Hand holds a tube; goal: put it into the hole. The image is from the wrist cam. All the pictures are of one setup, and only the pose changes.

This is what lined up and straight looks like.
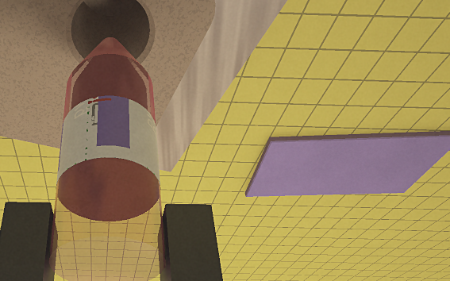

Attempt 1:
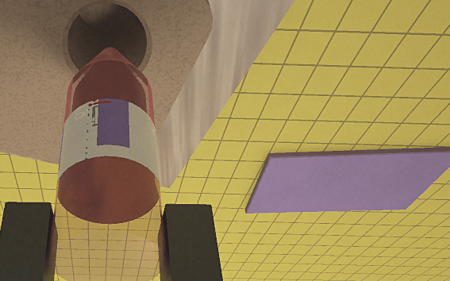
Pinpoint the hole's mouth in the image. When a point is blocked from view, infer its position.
(106, 48)

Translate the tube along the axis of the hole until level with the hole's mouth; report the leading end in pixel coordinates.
(110, 55)

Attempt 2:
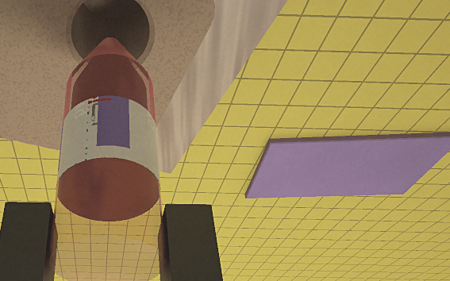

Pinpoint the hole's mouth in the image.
(110, 37)

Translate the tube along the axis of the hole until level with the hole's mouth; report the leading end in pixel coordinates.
(110, 36)

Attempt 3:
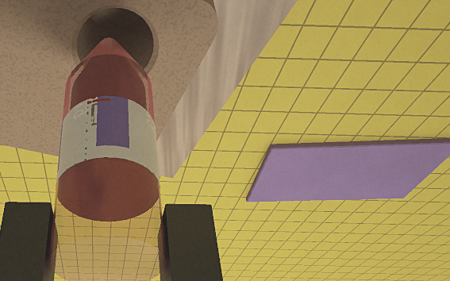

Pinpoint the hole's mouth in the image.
(115, 51)

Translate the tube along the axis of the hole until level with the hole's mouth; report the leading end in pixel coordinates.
(108, 40)

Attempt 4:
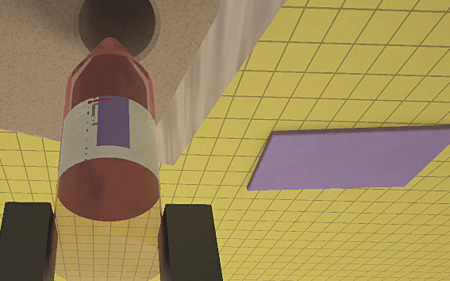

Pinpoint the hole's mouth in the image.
(116, 29)

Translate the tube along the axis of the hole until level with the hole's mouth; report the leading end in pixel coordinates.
(110, 28)

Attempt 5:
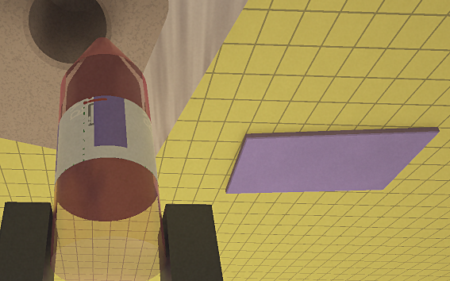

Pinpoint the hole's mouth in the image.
(67, 30)

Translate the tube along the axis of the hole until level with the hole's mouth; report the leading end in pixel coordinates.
(102, 32)

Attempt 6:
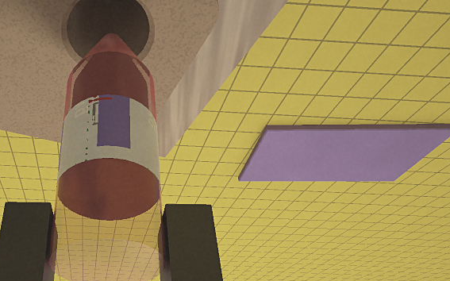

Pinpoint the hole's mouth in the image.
(107, 36)

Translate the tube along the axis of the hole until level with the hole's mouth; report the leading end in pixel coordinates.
(111, 41)
